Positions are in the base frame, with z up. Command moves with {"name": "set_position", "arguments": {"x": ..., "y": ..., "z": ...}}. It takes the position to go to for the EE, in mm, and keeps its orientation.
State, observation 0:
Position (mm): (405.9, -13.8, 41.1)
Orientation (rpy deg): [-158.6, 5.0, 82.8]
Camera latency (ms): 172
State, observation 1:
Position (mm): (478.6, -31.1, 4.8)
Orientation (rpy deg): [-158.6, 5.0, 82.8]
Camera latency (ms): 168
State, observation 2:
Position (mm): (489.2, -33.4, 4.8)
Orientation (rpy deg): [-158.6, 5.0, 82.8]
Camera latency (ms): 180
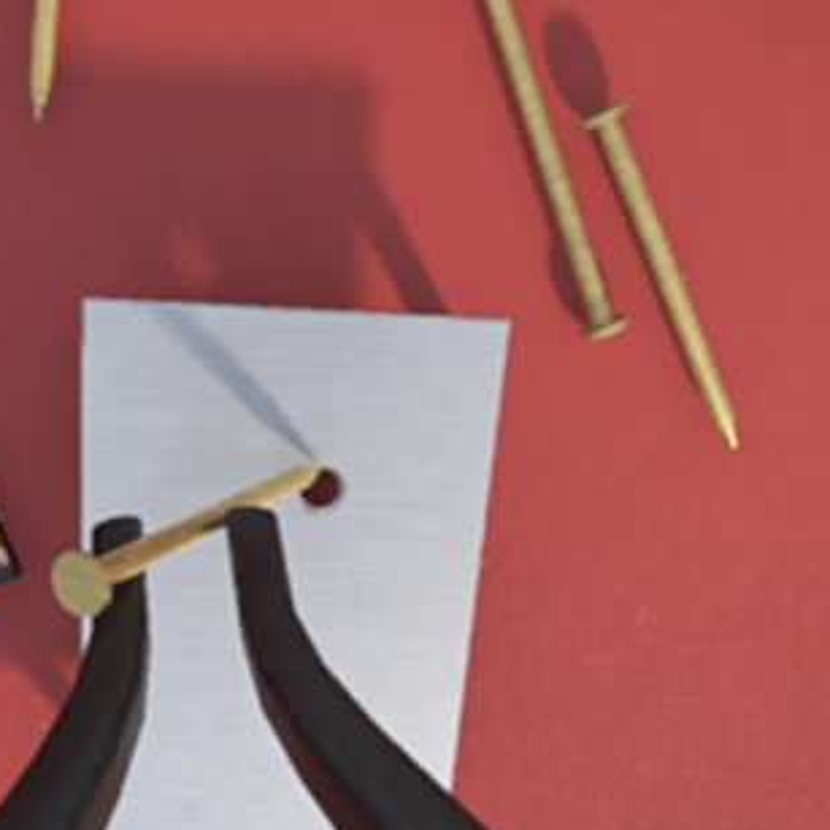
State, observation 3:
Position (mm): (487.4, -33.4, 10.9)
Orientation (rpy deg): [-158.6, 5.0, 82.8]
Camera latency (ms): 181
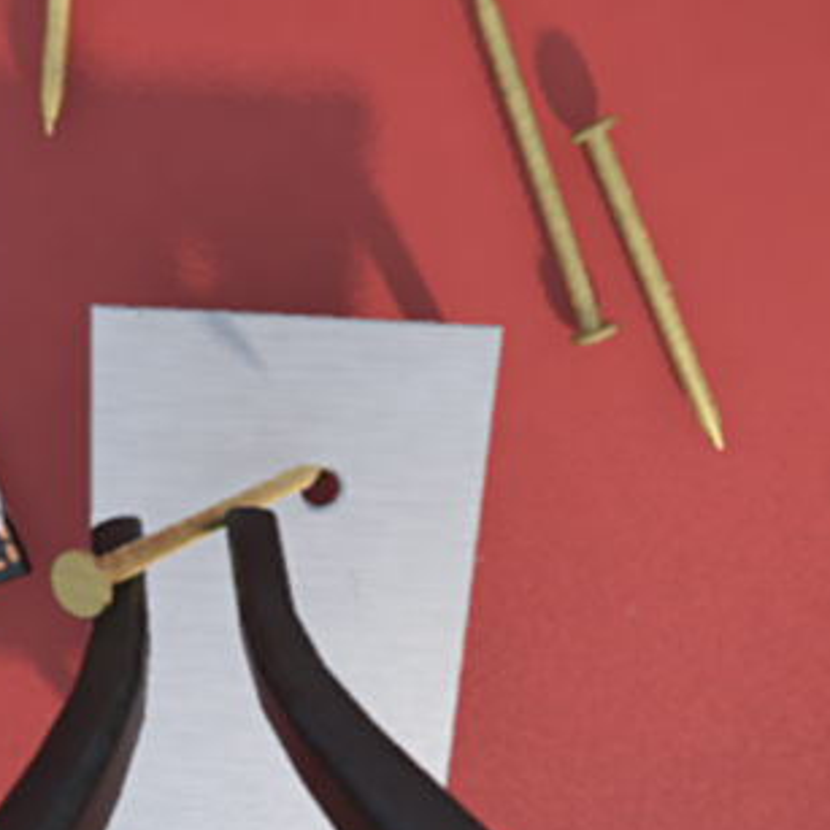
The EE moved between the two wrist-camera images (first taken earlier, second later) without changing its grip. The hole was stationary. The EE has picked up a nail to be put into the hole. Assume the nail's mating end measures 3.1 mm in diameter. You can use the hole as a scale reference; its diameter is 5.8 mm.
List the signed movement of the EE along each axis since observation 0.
(81.5, -19.6, -30.2)
